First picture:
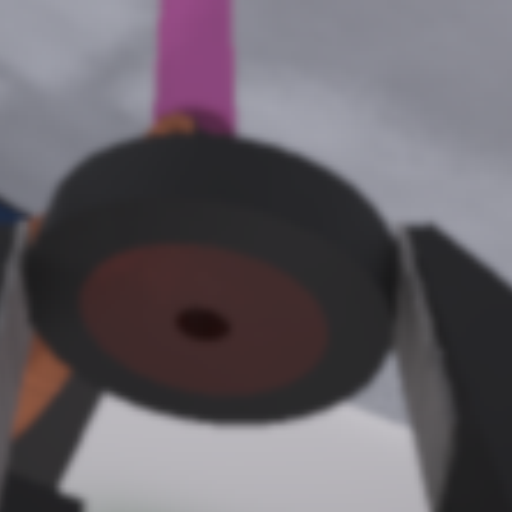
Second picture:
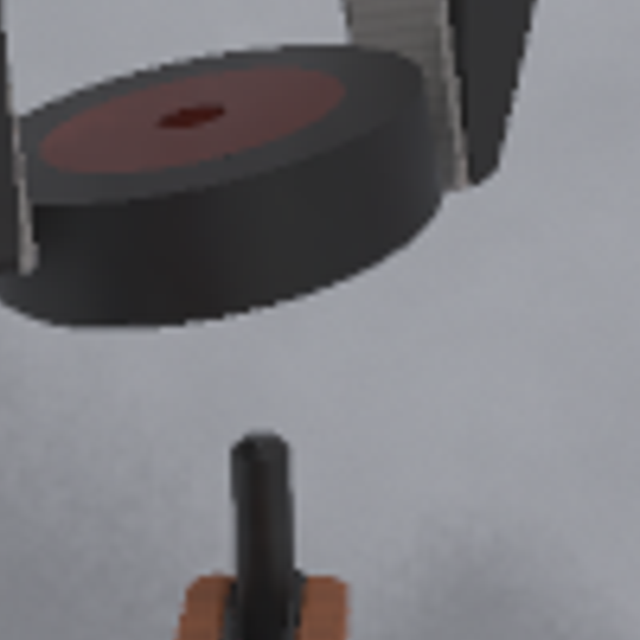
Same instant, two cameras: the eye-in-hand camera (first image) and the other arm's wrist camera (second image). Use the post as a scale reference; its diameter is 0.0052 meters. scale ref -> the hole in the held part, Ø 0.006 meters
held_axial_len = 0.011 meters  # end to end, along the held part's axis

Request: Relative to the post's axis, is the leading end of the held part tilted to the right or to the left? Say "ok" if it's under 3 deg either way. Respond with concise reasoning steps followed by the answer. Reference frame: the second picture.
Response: Leading end at [217, 238]
10 mm back along its center line: [194, 130]
If it were straight, that would be at [213, 125]
The difference has a component of 19.4 px to the left
At about 11.69 px/mm, that's 19.4 / 11.69 = 1.7 mm
Its back end leans asin(1.7 / 10) = 10° that way, so its leading end points to the right
So: Right
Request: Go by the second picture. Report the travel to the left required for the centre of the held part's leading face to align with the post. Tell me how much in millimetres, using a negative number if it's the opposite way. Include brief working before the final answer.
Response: Leading end at [217, 238], post at [260, 436]
Gap along the axis ≈ 14.1 mm
Pushed straight on, it lands at [222, 390]
Its miss has a component of 35.8 px to the left
Scale that way ≈ 11.56 px/mm
Offset = 35.8 / 11.56 = 3.1 mm
So: -3.1
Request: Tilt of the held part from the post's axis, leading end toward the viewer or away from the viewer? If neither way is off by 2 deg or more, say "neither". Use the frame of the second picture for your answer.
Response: Away
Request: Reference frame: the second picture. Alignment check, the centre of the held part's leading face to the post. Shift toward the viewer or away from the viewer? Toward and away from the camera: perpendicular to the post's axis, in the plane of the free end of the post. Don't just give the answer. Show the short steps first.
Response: The second picture: leading end at [217, 238], post at [260, 436]
The first picture: leading end at [220, 254], post at [193, 235]
Let g be the gap along the axis, d the offset away from the second picture's camera, and s the offset to the right in the second picture
s ≈ -3.1 mm
In the second picture it looks 17.4 mm out along the axis: 0.93 g + 0.35 d = 17.4
In the first picture it looks 2.3 mm out along the axis: 0.74 g - 0.59 d + 0.32 s = 2.3
Solving: g = 14.1 mm, d = 12.2 mm
So: Toward
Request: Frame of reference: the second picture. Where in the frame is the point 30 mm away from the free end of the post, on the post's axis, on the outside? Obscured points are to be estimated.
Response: [249, 84]
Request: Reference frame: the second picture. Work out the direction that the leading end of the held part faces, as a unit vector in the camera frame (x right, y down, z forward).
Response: [0.16, 0.89, 0.43]
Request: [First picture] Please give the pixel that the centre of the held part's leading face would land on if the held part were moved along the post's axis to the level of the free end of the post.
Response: [218, 172]
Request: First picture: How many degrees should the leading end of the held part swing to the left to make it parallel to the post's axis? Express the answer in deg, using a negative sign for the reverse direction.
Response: 10
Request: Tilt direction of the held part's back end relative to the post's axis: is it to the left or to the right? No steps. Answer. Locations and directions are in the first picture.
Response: Left
